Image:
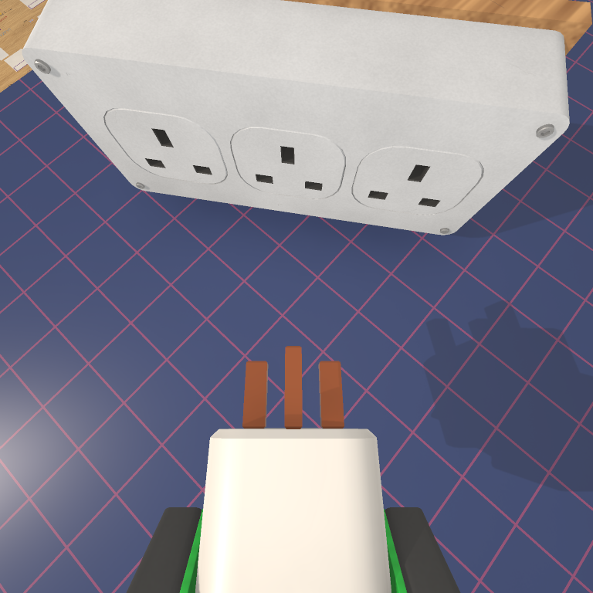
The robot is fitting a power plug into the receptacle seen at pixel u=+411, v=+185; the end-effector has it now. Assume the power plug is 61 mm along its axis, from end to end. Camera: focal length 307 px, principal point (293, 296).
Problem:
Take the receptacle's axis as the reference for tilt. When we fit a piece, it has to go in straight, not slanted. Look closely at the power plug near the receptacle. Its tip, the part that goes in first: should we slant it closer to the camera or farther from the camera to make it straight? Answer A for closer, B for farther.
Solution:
A
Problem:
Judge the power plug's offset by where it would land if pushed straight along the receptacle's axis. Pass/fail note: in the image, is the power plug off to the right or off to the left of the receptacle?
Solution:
Off to the left
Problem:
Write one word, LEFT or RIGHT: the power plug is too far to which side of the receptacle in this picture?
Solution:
LEFT
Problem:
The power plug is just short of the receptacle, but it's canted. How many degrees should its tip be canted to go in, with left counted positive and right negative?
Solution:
-11°
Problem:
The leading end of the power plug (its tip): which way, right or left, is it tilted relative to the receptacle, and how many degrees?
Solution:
Left, 11°
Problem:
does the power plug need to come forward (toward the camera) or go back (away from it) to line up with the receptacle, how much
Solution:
back, 27.0 mm
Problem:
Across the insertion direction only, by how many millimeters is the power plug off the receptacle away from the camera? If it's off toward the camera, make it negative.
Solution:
-27.0 mm
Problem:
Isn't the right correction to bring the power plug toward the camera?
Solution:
No
